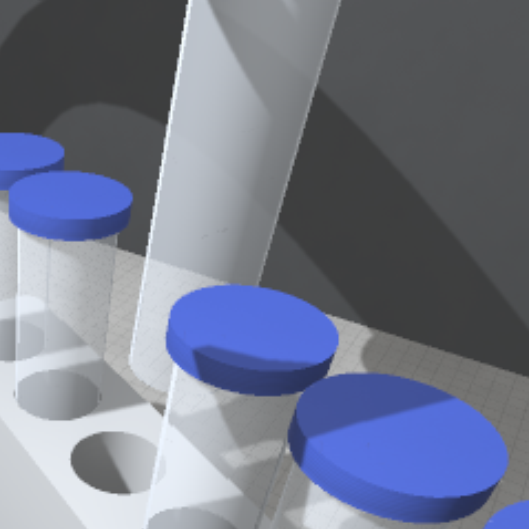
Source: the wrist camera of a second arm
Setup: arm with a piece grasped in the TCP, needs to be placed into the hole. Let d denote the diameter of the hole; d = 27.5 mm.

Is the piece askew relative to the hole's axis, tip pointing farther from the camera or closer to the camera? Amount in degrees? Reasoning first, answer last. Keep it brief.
If it were straight, the piece would be seen about 57° from end-on
It's seen about 55° from end-on
Its top leans 57 - 55 = 2° closer to the camera, so its tip points farther from the camera
Answer: Farther, 2°
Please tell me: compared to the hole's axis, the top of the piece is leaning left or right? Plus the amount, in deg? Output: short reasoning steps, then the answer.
Tip at [179, 367]
50 mm back along its center line: [222, 177]
If it were straight, that would be at [217, 174]
The difference has a component of 5.1 px right
At about 4.73 px/mm, that's 5.1 / 4.73 = 1.1 mm
Its top leans asin(1.1 / 50) = 1° that way, so its tip points left
Answer: Right, 1°
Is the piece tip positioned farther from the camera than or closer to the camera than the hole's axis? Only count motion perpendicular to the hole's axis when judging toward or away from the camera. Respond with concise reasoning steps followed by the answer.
Tip at [179, 367], hole at [118, 461]
Gap along the axis ≈ 29.6 mm
Pushed straight in, it lands at [162, 452]
Its miss has a component of 15.4 px farther from the camera
Scale that way ≈ 2.23 px/mm
Offset = 15.4 / 2.23 = 6.9 mm
Answer: Farther
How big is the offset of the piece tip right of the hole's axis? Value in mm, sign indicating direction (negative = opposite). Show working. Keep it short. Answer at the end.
Tip at [179, 367], hole at [118, 461]
Gap along the axis ≈ 29.6 mm
Pushed straight in, it lands at [162, 452]
Its miss has a component of 42.7 px right
Scale that way ≈ 3.51 px/mm
Offset = 42.7 / 3.51 = 12.2 mm
Answer: +12.2
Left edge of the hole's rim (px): [71, 453]
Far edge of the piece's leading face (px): [183, 342]
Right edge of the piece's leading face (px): [226, 375]
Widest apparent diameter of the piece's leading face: 93 px
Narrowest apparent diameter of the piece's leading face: 53 px
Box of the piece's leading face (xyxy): [134, 341, 226, 396]
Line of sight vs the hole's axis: 49°
